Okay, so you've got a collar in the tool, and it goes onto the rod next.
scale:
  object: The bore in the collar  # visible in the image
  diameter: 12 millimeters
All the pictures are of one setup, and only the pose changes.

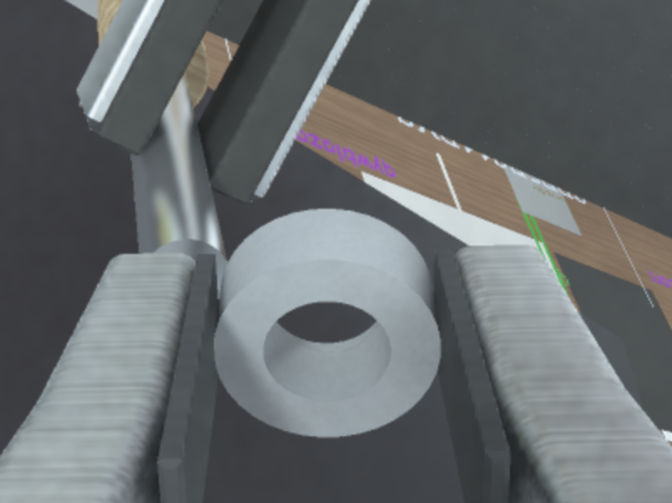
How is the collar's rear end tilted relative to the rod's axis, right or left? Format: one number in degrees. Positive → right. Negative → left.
-11
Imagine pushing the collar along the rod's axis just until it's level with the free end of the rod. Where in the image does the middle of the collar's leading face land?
(311, 254)
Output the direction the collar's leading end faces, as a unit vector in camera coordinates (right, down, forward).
[0.01, -0.49, 0.87]

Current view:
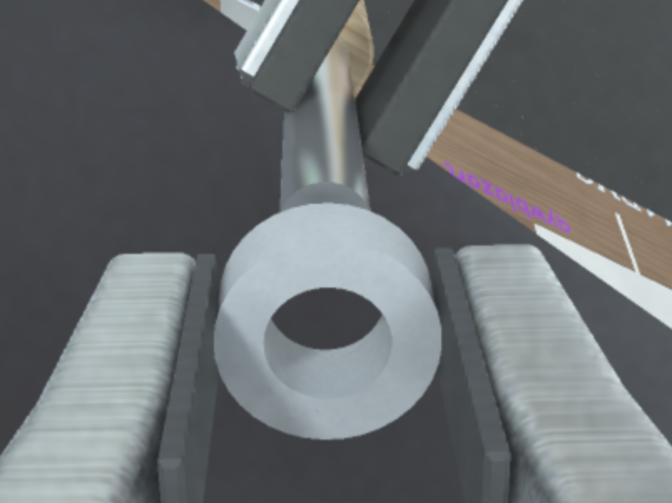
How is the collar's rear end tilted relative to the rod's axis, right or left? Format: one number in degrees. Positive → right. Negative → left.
0
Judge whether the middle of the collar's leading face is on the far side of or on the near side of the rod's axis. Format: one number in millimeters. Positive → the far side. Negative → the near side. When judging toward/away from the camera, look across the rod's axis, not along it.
7.1
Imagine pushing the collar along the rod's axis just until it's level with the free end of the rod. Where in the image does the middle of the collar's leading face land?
(325, 287)
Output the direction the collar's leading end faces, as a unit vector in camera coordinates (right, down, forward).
[0.00, -0.37, 0.93]

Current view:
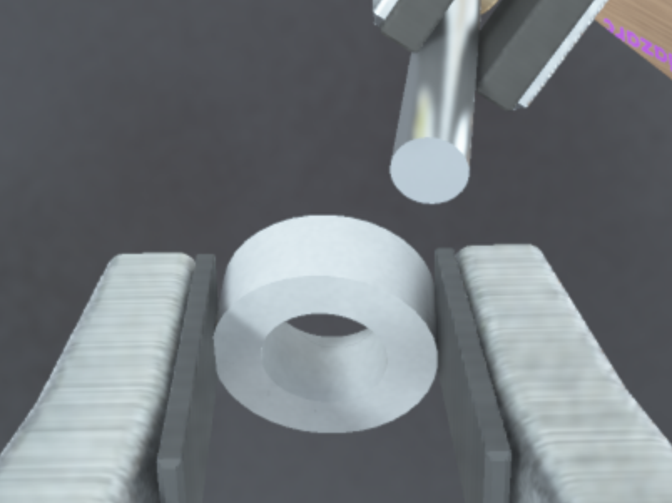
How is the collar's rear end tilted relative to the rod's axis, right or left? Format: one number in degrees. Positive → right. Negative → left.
6
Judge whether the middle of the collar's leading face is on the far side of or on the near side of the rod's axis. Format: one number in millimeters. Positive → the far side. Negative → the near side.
1.0
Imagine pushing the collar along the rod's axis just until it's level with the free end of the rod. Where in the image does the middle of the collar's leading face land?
(358, 165)
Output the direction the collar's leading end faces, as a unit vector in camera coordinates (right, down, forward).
[0.07, -0.59, 0.80]

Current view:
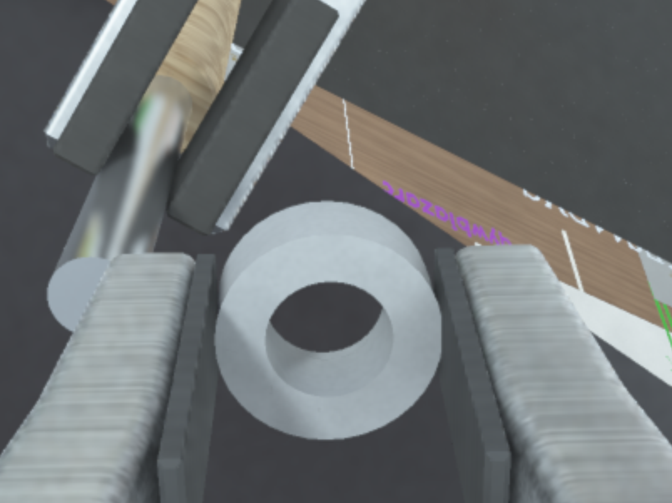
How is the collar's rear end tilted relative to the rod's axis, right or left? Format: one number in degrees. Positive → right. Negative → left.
1
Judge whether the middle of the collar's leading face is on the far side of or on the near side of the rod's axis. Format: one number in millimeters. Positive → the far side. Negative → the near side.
-4.2
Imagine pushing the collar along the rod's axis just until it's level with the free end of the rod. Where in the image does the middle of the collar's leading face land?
(324, 295)
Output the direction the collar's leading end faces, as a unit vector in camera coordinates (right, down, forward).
[-0.04, -0.31, 0.95]

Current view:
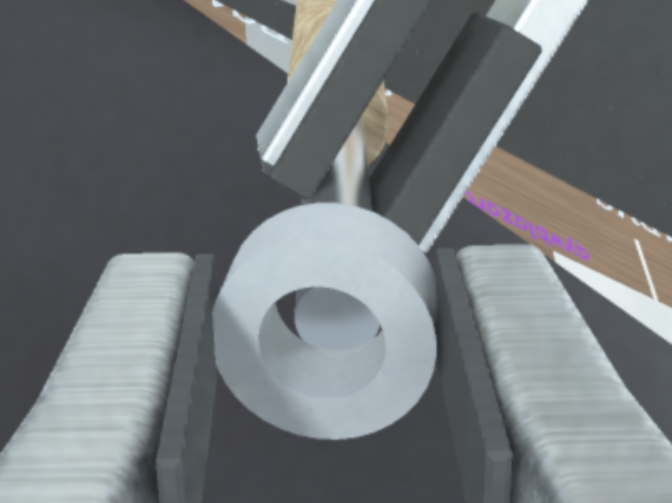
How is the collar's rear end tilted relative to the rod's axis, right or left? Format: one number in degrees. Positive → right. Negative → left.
-7
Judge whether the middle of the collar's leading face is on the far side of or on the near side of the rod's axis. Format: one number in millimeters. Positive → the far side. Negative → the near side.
-6.2
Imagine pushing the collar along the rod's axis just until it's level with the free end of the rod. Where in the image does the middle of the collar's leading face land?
(332, 267)
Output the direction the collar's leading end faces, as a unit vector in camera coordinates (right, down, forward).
[0.14, -0.37, 0.92]

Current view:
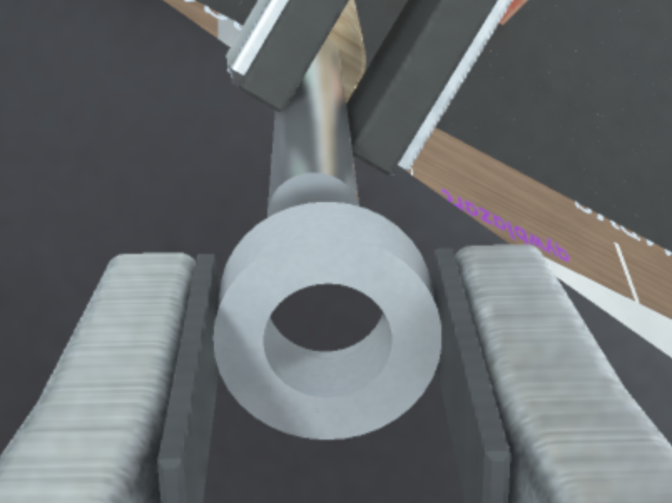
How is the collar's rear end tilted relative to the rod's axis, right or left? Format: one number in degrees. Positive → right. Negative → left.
0
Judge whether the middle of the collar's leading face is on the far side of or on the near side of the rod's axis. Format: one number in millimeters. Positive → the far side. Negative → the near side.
8.2
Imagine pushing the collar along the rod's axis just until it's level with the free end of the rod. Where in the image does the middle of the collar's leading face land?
(325, 290)
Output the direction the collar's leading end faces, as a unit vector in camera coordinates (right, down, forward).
[0.00, -0.33, 0.94]

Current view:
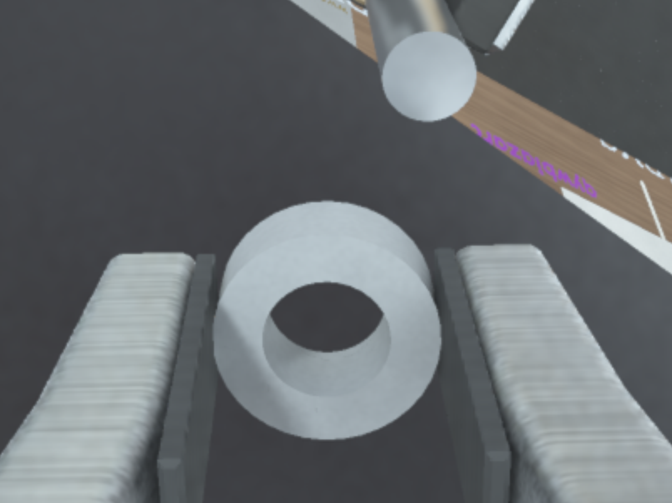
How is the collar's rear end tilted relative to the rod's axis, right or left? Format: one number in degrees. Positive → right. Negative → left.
-1
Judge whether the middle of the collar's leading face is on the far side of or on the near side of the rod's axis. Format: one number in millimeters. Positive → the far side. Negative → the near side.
19.5
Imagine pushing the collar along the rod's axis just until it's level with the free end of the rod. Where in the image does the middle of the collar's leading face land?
(325, 272)
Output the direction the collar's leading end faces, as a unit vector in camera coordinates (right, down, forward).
[0.02, -0.32, 0.95]

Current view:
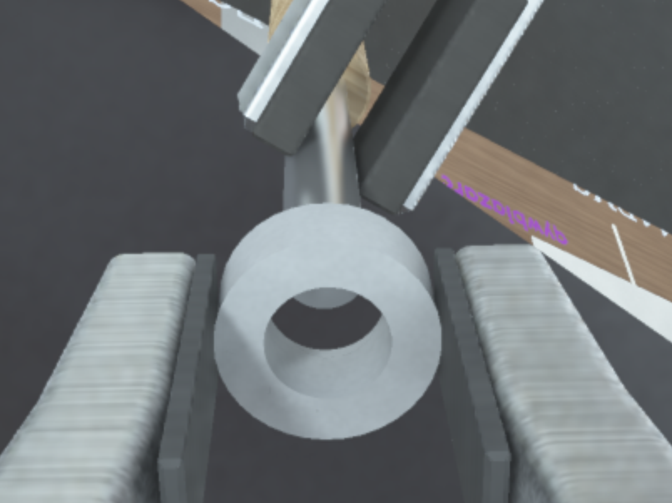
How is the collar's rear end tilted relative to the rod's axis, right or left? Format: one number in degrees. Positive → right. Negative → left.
0
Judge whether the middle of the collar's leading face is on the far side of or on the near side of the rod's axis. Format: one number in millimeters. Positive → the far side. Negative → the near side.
0.0
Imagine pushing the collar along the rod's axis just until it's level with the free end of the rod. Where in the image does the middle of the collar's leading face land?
(324, 270)
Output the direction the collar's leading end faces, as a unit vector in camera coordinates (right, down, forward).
[0.00, -0.37, 0.93]
